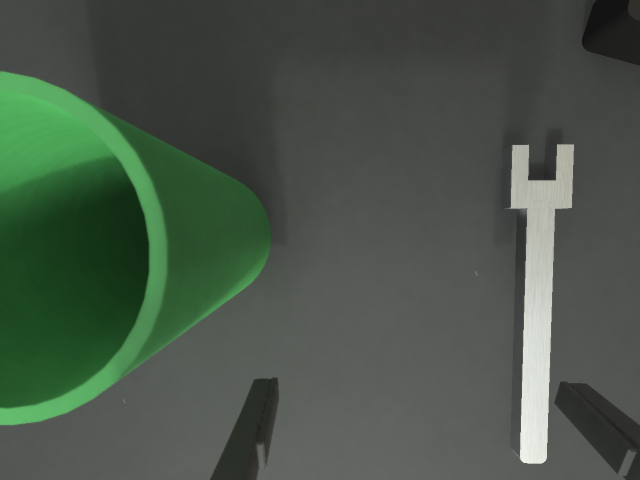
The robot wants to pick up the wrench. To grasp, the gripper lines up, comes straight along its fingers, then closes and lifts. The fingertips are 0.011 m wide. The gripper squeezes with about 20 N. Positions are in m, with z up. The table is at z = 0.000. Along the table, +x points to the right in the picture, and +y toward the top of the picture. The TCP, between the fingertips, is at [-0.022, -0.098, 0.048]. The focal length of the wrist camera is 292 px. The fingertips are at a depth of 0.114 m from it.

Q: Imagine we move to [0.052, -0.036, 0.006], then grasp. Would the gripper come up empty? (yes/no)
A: no

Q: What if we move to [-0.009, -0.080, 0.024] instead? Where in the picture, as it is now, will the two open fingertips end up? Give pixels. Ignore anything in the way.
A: [315, 324] and [546, 326]

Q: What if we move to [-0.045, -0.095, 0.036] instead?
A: [233, 366] and [481, 369]

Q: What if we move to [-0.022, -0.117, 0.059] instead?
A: [274, 457] and [578, 463]
